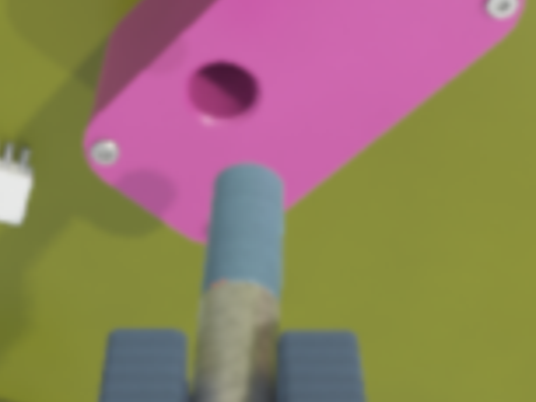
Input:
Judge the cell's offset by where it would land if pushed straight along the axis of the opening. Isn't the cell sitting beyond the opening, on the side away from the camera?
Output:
No

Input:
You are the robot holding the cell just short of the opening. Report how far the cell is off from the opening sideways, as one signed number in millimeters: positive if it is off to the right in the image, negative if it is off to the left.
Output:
+4.6 mm

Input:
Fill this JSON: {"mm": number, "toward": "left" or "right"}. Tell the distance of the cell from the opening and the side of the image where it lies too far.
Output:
{"mm": 4.6, "toward": "right"}

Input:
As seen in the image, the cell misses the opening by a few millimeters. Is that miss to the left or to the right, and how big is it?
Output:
To the right, 4.6 mm

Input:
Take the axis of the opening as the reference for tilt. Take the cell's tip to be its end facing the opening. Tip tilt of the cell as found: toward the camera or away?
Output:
As found, the tip is tilted 6° toward the camera.

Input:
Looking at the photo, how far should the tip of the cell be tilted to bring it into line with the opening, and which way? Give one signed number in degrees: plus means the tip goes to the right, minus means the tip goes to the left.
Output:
-2°

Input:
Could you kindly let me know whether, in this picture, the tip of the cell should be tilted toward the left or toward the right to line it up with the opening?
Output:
The tip should be tilted toward the left.
